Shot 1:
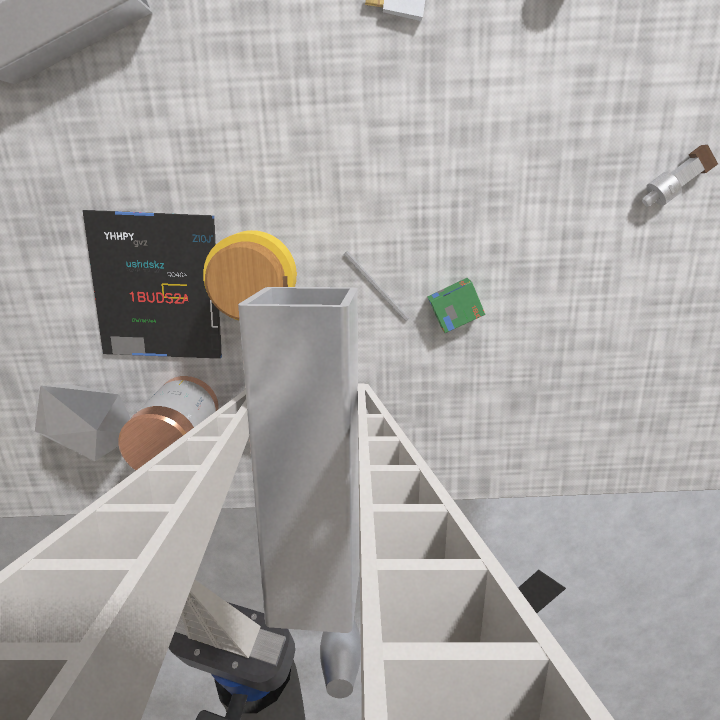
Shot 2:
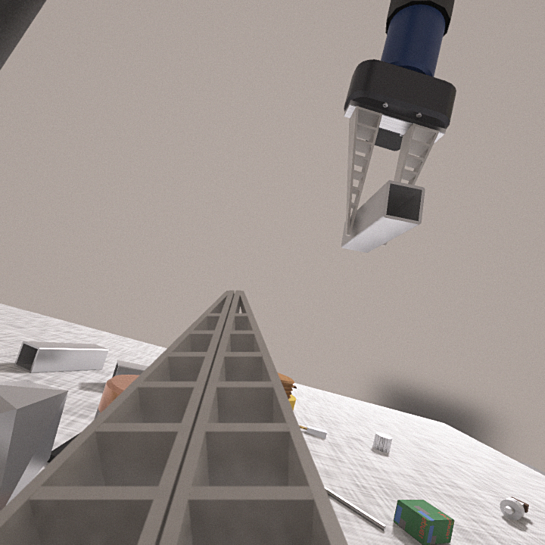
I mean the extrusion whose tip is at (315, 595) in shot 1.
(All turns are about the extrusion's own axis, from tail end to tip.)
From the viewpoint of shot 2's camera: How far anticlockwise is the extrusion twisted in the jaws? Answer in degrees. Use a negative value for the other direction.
5
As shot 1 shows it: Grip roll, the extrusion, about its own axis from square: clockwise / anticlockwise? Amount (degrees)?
clockwise, 5°
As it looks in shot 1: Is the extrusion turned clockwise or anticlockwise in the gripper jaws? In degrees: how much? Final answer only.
clockwise, 5°
